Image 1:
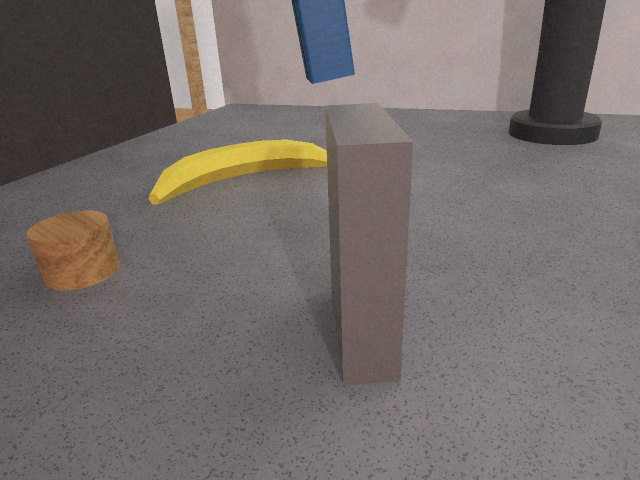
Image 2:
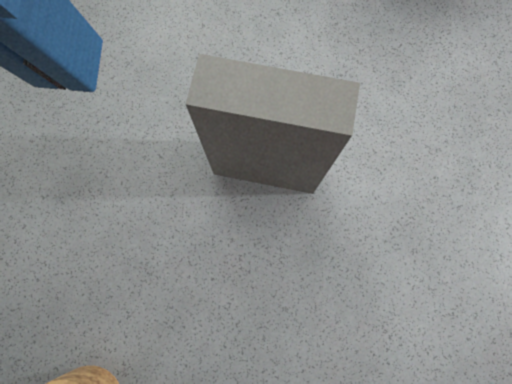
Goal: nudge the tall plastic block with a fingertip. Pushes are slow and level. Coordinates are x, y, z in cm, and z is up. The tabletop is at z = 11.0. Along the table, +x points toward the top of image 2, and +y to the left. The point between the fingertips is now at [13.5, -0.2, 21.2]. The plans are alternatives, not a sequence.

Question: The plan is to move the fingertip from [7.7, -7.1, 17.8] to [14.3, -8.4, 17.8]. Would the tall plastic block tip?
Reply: Yes.

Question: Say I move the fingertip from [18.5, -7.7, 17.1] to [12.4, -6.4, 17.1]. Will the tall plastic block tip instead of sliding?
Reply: Yes.
